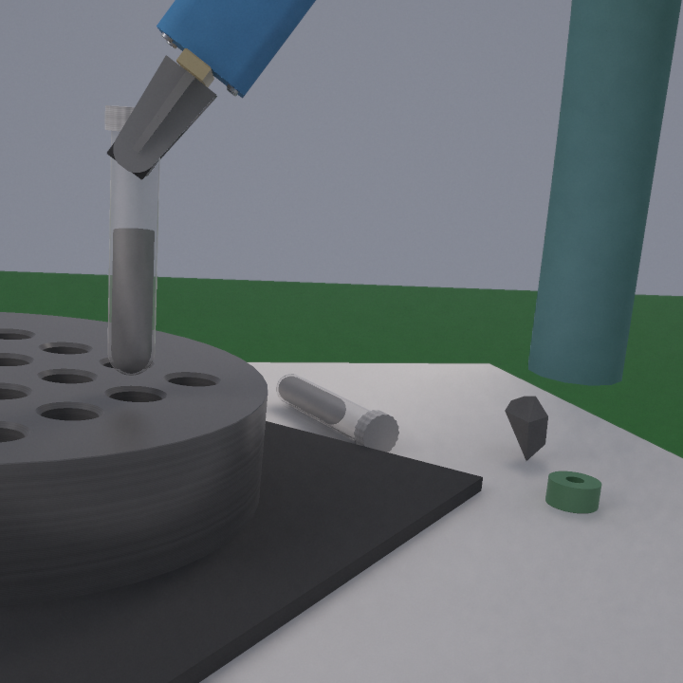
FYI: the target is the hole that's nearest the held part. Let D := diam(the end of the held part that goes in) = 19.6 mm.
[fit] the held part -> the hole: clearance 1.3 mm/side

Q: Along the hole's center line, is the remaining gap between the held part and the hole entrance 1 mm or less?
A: no
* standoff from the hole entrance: 8.4 mm
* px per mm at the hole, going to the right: 2.4
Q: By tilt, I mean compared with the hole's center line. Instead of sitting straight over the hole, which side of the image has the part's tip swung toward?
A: Right
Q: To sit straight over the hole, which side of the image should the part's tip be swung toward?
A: Left
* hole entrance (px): (136, 393)
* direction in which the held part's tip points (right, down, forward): [-0.06, 0.97, 0.21]
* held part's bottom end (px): (130, 374)
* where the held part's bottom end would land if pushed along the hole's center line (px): (129, 393)
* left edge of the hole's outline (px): (109, 392)
